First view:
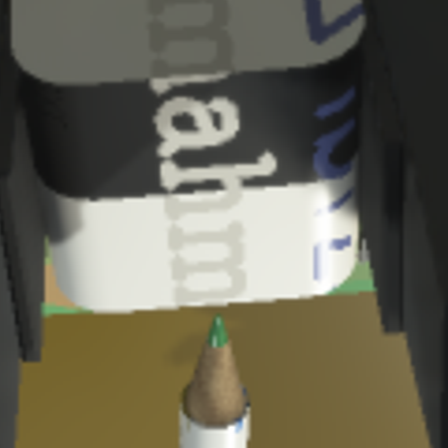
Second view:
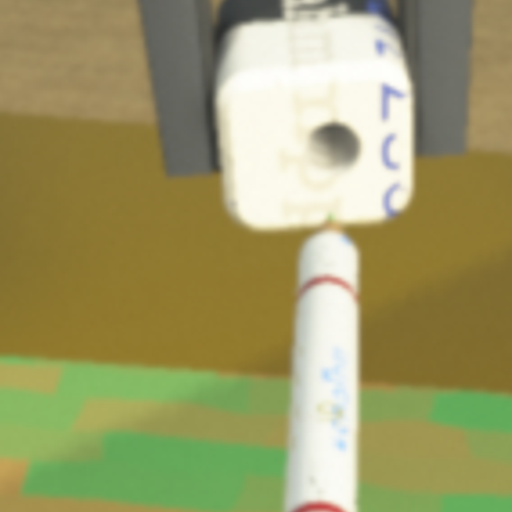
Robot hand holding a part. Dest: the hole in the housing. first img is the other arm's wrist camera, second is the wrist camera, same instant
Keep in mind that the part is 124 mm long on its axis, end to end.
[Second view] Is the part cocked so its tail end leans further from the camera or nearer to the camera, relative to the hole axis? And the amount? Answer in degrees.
Nearer, 5.0 deg
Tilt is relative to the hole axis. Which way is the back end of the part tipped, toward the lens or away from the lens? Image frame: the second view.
Toward the lens
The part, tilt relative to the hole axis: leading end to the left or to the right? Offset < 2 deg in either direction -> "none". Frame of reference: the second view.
Right
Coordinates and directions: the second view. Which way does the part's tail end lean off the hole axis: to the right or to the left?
Left
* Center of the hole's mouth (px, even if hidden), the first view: (227,212)
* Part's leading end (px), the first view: (218,317)
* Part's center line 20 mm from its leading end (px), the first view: (213,427)
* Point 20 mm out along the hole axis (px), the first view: (234,326)
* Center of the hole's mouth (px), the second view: (333,149)
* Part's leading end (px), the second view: (330,214)
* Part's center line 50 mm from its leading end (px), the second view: (324,382)
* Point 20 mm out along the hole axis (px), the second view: (341,213)
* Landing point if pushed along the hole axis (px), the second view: (322,154)
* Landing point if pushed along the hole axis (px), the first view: (210,208)
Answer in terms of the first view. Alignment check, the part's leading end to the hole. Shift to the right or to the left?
Right
